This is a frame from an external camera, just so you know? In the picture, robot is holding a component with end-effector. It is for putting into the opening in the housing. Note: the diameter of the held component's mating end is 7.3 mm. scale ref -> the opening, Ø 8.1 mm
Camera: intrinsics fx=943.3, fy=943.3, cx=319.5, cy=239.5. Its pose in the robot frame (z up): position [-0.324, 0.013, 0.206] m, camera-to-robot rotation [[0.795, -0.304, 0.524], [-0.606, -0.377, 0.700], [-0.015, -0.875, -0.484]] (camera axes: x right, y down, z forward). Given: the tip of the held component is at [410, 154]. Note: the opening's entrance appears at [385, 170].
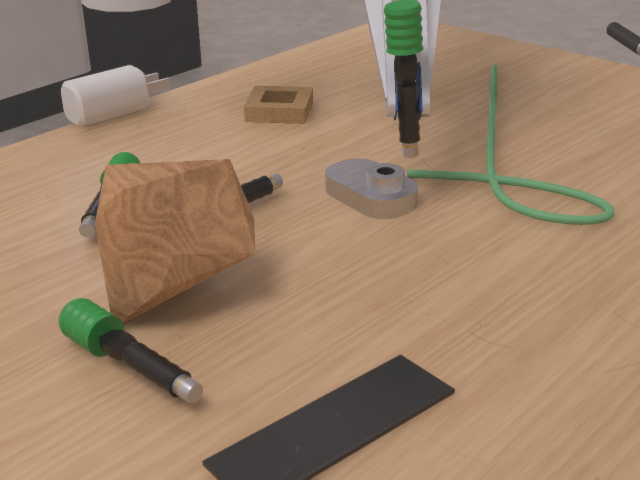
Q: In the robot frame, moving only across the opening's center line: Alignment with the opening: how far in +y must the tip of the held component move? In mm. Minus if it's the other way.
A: 12
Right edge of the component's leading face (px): [418, 154]
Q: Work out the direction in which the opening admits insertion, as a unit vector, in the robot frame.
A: [0.00, 0.00, -1.00]
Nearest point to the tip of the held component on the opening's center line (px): [386, 149]
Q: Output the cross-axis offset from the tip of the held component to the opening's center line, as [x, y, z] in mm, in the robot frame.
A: [-4.6, 12.0, 0.0]
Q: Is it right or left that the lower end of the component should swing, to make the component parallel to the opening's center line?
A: Left
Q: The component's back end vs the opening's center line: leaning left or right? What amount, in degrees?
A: 5° left
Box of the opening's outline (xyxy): [377, 167, 394, 174]
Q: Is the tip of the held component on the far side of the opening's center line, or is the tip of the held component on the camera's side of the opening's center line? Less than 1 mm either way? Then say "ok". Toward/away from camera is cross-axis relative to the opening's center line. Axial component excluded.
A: Camera's side
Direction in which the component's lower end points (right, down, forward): [0.10, 0.87, 0.48]
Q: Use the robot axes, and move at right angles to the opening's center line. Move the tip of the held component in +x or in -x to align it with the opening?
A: -x
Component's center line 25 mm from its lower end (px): [407, 103]
